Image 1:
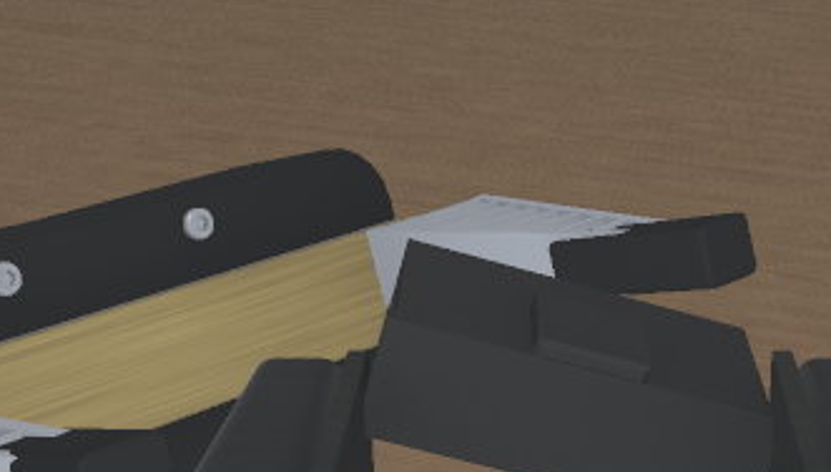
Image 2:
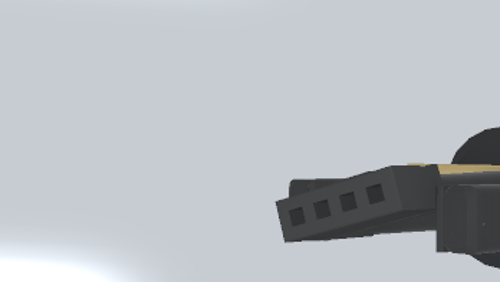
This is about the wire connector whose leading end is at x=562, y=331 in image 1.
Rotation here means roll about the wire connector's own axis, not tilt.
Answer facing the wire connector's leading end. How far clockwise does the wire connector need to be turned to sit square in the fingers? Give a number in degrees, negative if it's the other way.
17

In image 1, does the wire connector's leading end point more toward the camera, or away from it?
away
